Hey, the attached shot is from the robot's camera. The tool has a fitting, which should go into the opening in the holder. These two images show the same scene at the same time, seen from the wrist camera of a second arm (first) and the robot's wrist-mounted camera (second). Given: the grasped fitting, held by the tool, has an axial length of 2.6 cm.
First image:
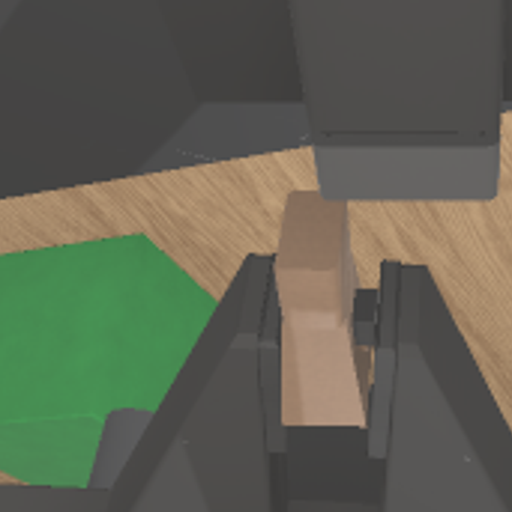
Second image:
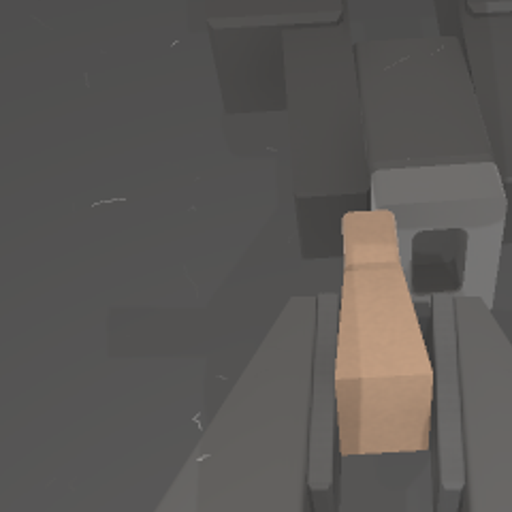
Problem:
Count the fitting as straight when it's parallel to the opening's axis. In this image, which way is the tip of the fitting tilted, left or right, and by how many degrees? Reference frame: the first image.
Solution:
Right, 2 degrees
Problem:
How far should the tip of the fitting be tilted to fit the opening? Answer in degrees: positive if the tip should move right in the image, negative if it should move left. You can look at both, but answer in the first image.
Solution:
-2°
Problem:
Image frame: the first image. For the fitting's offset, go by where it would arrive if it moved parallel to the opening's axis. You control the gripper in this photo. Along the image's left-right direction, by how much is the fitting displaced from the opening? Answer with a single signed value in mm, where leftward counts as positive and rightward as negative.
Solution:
+11.1 mm
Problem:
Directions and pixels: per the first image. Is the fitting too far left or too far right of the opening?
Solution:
left
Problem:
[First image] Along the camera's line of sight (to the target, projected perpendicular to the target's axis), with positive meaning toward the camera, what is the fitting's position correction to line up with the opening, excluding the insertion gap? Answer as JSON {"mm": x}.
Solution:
{"mm": -7.9}
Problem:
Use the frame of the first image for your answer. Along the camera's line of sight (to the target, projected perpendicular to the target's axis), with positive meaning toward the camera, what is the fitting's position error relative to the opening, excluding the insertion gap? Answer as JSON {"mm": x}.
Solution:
{"mm": 7.9}
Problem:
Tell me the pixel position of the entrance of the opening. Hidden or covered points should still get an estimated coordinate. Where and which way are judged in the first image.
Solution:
(412, 122)
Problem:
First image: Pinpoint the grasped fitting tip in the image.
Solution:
(311, 228)
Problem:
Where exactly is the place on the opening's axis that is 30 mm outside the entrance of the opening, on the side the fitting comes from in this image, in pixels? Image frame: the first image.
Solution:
(422, 302)
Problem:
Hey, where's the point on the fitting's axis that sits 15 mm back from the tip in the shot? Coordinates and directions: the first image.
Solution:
(322, 319)
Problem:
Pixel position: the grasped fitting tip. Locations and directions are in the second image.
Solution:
(368, 244)
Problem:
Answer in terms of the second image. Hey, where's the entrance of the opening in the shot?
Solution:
(438, 263)
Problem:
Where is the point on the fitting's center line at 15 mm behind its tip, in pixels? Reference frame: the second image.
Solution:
(377, 336)
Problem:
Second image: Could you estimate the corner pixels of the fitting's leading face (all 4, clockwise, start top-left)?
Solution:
(343, 212), (393, 209), (392, 274), (346, 276)
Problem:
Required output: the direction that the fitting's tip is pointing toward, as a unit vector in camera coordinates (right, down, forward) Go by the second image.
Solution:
[-0.07, -0.79, 0.62]
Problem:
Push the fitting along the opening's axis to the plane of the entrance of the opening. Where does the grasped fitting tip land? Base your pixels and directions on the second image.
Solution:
(364, 215)
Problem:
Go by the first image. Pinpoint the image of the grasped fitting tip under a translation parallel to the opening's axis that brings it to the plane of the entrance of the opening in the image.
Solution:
(304, 190)
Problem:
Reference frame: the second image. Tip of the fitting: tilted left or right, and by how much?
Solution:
Right by 2°
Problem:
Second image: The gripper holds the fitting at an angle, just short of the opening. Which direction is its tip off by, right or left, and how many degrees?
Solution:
Right, 2 degrees
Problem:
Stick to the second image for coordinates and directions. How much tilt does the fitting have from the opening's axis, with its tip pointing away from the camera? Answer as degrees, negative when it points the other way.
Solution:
+1
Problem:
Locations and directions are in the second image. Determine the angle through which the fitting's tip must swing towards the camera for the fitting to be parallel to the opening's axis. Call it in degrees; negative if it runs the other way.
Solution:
+1
